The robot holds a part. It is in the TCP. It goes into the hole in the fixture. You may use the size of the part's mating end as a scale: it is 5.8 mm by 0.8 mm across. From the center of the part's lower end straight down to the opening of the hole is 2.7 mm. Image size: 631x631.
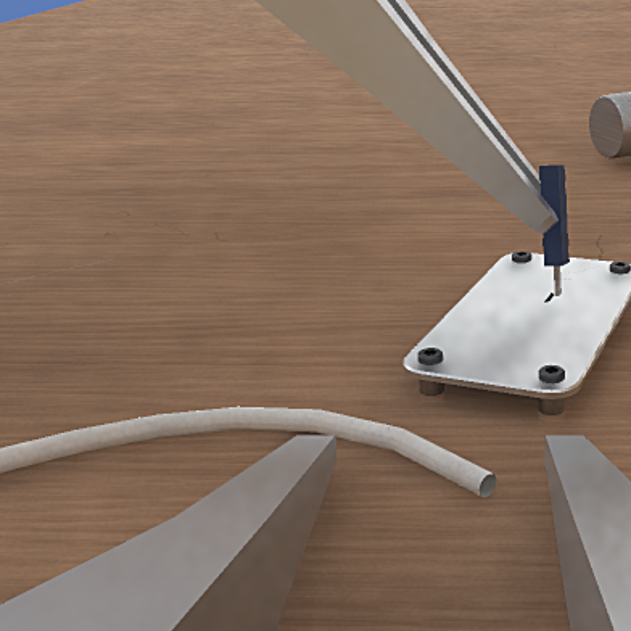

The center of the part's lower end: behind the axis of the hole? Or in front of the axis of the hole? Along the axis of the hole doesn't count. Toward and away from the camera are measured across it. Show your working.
Leading end at [558, 294], hole at [549, 297]
Gap along the axis ≈ 2.7 mm
Pushed straight in, it lands at [558, 306]
Its miss has a component of 8.2 px toward the viewer
Scale that way ≈ 1.76 px/mm
Offset = 8.2 / 1.76 = 4.7 mm
Final answer: In front
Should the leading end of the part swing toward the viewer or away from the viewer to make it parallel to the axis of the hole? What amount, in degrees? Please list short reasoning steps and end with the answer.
If it were straight, the part would be seen about 67° from end-on
It's seen about 84° from end-on
Its top leans 84 - 67 = 17° away from the viewer, so its leading end points toward the viewer
Final answer: 17 deg away
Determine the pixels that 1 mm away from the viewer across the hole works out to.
1.7
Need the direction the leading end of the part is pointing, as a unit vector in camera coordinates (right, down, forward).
[0.06, 0.99, 0.09]
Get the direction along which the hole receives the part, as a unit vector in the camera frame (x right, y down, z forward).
[0.02, 0.93, 0.37]
